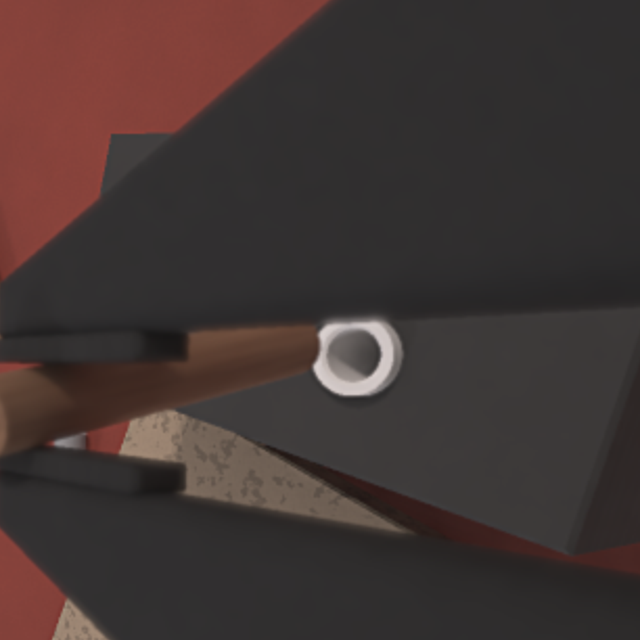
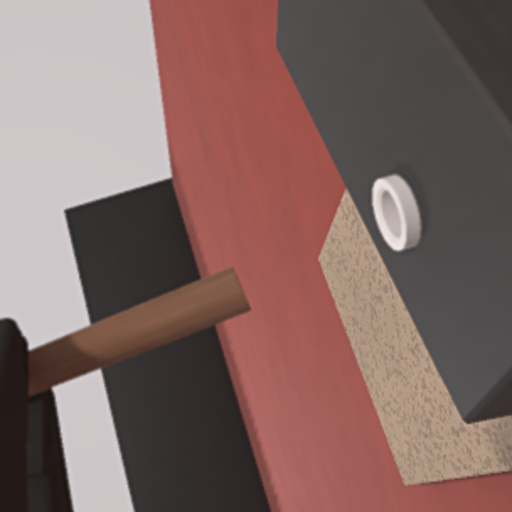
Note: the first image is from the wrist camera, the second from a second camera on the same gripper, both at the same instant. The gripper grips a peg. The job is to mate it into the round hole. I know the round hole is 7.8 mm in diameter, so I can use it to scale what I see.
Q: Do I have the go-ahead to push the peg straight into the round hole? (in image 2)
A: Not yet. Tilt the peg's tail end 8° toward the top of the picture and 7° toward the viewer, pivoting on its leading end. Shift the peg 5 mm toward the top of the picture and 5 mm away from the viewer. Then push it straight in.
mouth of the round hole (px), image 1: (351, 355)
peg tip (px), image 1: (290, 344)
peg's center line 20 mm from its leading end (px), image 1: (177, 371)
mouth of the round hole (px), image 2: (388, 214)
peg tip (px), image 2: (242, 288)
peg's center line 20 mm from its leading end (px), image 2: (124, 335)
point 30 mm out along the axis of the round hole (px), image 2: (199, 266)
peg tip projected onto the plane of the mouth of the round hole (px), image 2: (411, 244)
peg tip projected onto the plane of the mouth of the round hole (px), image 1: (406, 350)

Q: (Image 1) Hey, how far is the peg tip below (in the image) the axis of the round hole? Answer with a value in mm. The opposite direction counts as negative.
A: -1

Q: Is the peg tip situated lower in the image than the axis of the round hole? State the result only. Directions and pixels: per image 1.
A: no

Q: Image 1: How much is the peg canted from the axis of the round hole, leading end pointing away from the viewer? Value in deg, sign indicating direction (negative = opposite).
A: +1

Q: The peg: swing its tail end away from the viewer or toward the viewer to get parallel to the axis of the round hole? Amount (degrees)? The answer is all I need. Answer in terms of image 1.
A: away, 1°
